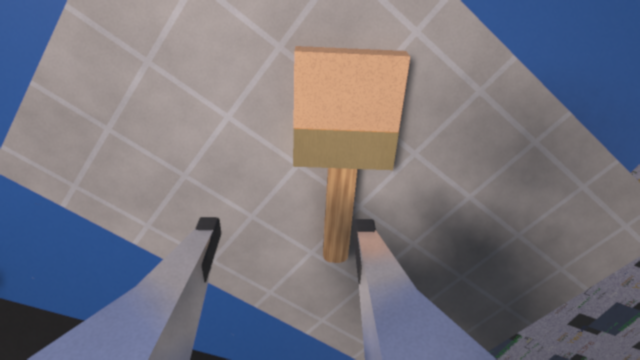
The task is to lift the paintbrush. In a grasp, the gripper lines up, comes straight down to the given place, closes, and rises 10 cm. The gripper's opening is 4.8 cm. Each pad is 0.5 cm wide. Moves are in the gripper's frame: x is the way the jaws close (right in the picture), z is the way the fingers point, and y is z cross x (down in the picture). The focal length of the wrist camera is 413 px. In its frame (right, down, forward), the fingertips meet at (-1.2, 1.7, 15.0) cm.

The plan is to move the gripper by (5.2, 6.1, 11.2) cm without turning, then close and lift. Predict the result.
A finger hits the paintbrush on the way in.

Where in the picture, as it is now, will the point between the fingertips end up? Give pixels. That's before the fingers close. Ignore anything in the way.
(377, 197)
